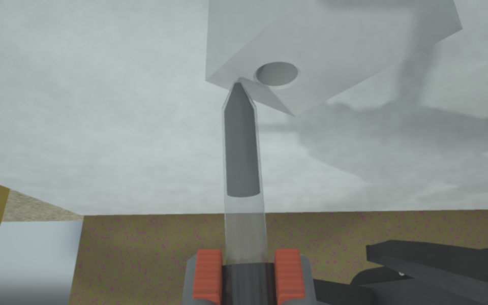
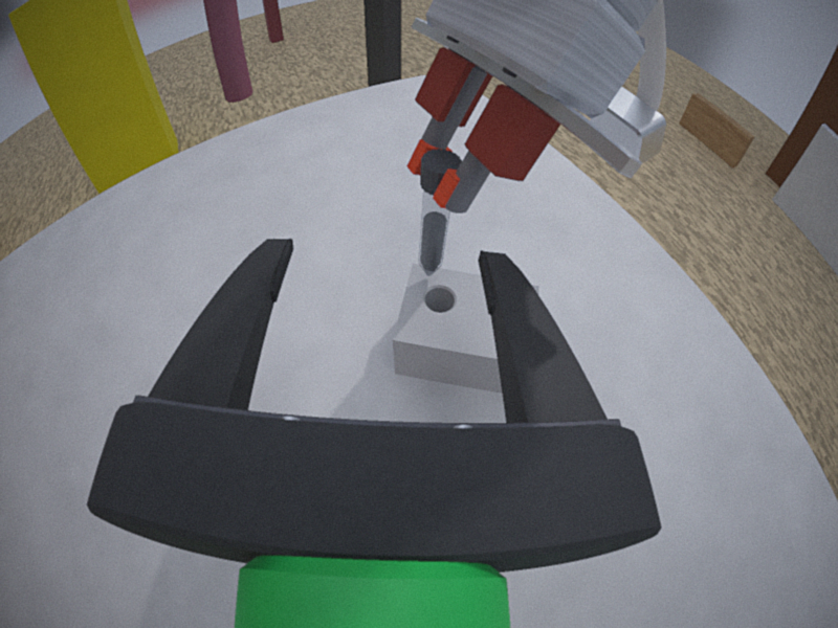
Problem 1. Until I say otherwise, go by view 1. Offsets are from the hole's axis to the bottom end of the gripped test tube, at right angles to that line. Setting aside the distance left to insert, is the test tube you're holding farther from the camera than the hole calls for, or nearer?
Nearer
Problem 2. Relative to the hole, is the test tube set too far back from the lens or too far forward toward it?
Too far forward toward the lens, 2 mm.
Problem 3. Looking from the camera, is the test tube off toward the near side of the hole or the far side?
Near side
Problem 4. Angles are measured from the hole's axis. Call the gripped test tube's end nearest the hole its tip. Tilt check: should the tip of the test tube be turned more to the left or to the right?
right
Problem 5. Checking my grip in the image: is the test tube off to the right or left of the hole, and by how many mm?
Left, 15 mm
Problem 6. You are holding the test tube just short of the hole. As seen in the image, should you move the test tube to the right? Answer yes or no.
Yes
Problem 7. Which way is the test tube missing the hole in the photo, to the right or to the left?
It's missing it to the left.
